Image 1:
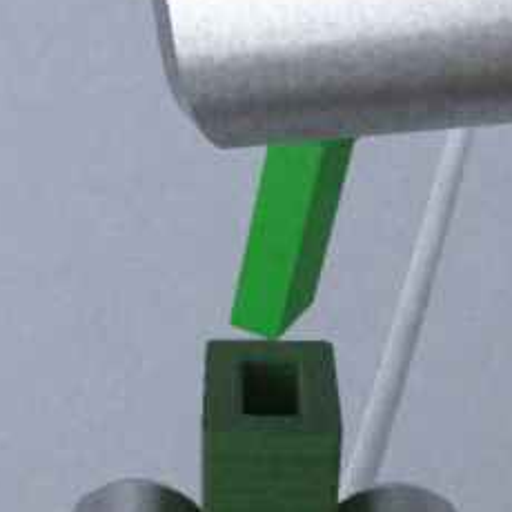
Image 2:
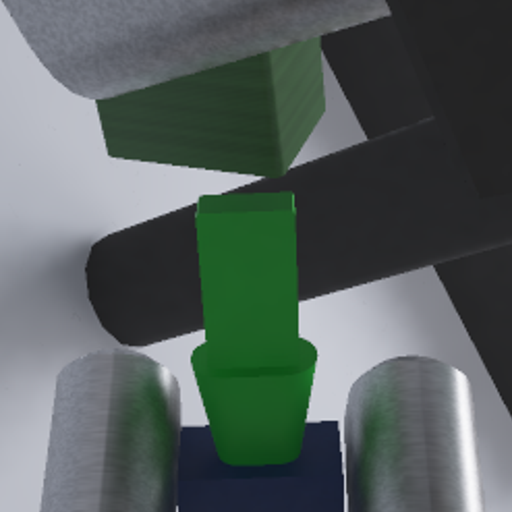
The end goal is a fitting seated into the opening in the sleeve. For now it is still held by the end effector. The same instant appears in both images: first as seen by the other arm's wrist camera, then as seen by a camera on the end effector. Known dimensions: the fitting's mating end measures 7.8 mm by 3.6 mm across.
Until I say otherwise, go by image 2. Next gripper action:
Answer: Swing the fitting's tail end 5° right and 9° away from the camera, pivoting on its tip. Turn it 22° counterclockwise, as seen from its tail end. Shift the fitting 1.3 mm left and 0.5 mm away from the camera. Then slide it straight in.
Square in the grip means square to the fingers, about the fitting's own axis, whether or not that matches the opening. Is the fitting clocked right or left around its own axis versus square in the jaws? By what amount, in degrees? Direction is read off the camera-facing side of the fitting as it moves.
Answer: 0°
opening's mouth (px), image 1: (270, 384)
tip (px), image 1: (271, 314)
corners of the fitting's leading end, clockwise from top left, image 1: (228, 325), (268, 288), (312, 304), (275, 343)
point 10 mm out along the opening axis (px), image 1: (274, 260)
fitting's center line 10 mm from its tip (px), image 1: (303, 182)
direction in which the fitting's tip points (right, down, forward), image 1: [-0.20, 0.80, 0.56]
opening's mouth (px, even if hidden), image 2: (217, 130)
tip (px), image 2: (245, 202)
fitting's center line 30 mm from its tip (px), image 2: (262, 497)
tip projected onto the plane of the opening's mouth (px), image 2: (235, 131)
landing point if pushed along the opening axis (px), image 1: (269, 393)
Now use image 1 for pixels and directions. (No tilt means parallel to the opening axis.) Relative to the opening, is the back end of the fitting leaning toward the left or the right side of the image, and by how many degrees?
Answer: Toward the right side, 11 degrees
